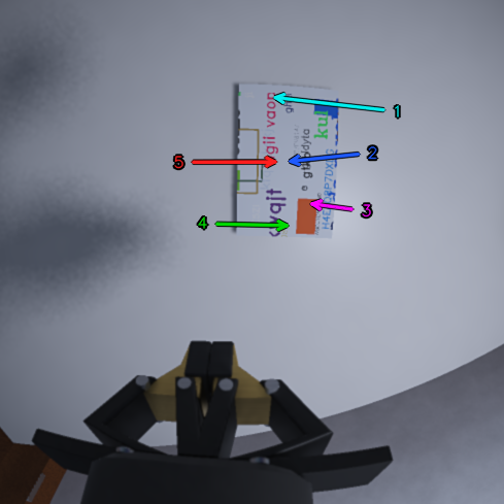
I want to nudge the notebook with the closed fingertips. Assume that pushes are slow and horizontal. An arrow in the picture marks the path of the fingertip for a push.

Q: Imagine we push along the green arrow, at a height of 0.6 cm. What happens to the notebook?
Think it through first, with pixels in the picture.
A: The push goes from (217, 223) to (286, 225).
In the picture, it goes mostly right.
The center of mass is at (287, 160).
The push's line passes below the center of mass.
Pushing right, below the center of mass, turns it counterclockwise.
Answer: It slides, and turns counterclockwise by about 30° (seen from above).
